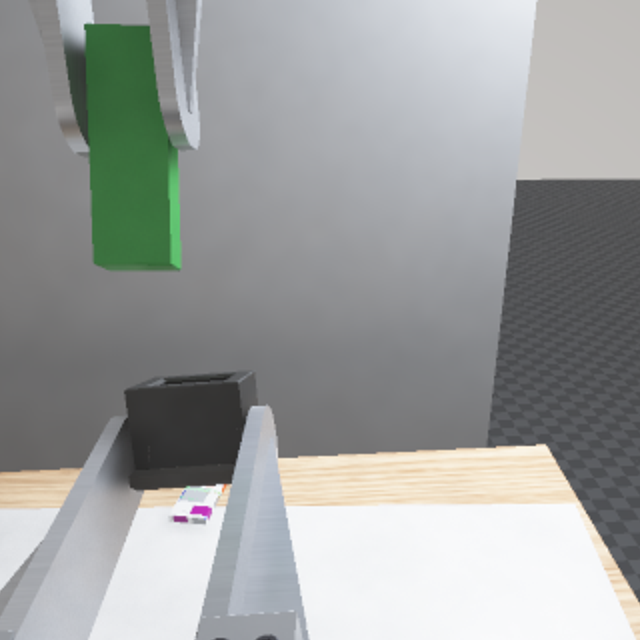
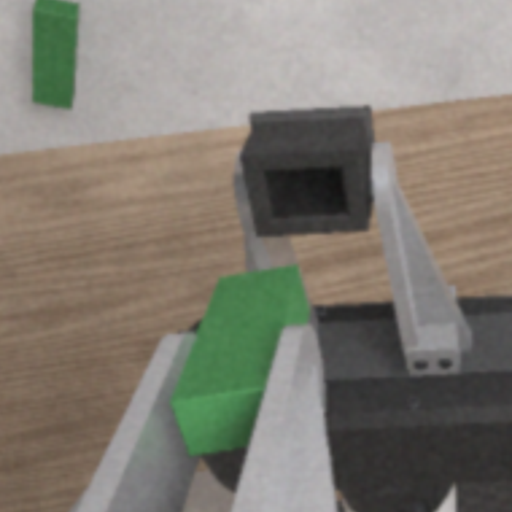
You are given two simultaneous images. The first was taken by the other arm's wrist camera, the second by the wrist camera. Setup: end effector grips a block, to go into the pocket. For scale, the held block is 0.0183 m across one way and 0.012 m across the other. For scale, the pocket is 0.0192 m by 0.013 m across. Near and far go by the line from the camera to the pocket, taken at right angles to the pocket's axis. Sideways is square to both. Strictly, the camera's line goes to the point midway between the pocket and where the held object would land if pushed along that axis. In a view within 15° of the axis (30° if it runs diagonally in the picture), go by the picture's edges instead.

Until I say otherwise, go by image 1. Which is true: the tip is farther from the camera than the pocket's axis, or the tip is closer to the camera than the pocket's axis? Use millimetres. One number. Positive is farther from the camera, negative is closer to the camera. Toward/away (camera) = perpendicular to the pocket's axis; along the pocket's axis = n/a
-8
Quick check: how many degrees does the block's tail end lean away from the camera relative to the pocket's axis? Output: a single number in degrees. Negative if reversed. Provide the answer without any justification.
+5
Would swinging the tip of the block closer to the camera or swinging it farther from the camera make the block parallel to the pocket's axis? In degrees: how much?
Farther, 5°
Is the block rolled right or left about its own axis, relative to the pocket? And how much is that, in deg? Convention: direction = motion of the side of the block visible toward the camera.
Right, 5°
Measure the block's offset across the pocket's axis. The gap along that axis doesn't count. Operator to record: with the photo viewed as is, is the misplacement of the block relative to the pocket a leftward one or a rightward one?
Leftward
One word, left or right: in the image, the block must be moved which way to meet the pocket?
right
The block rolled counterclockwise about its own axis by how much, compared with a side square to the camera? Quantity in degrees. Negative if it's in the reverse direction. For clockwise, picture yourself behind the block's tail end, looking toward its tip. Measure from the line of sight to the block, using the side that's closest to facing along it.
-14
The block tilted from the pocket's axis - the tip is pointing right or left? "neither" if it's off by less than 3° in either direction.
Left
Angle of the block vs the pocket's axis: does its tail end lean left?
No
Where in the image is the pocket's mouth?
[193, 379]
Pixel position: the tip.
[139, 268]
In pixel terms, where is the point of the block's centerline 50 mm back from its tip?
[132, 59]
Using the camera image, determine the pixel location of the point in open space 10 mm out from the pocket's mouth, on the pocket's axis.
[188, 342]
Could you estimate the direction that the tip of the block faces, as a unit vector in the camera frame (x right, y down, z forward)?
[0.00, 1.00, 0.08]
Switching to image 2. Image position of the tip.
[265, 293]
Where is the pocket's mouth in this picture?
[305, 194]
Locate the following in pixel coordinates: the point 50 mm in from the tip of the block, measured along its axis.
[233, 406]
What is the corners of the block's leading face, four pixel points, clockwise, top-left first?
[222, 277], [296, 265], [307, 307], [235, 319]
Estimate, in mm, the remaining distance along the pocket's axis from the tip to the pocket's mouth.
30 mm
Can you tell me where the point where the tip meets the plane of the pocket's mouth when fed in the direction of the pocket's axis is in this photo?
[284, 232]
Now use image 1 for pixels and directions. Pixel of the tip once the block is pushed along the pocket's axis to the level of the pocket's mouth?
[154, 386]
